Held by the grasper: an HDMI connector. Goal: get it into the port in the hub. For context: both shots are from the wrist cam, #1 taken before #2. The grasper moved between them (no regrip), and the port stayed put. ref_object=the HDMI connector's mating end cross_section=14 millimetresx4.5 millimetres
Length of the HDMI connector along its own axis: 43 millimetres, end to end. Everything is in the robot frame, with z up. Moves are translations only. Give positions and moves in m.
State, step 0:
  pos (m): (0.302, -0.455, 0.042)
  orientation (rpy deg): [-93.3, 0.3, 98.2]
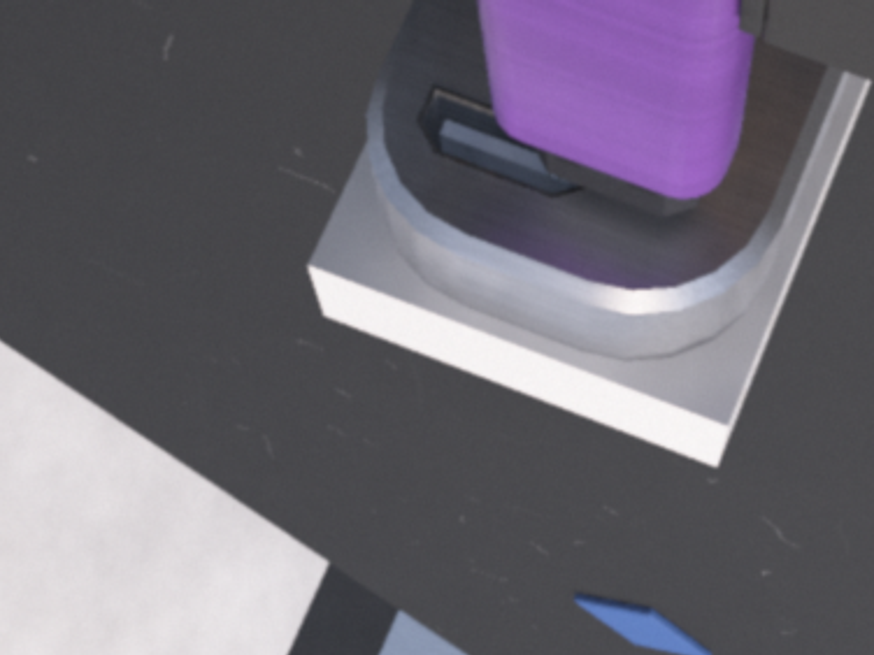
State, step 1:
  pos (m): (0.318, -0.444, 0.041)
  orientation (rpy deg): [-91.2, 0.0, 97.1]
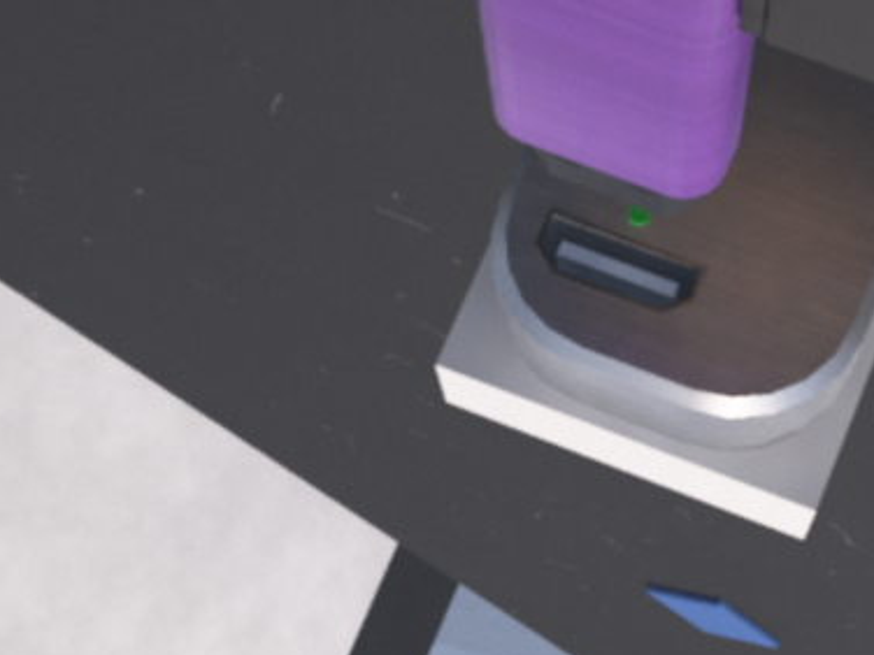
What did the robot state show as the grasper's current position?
(0.318, -0.444, 0.041)
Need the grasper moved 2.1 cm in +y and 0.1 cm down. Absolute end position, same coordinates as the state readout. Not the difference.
(0.318, -0.423, 0.040)
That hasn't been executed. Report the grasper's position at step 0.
(0.302, -0.455, 0.042)
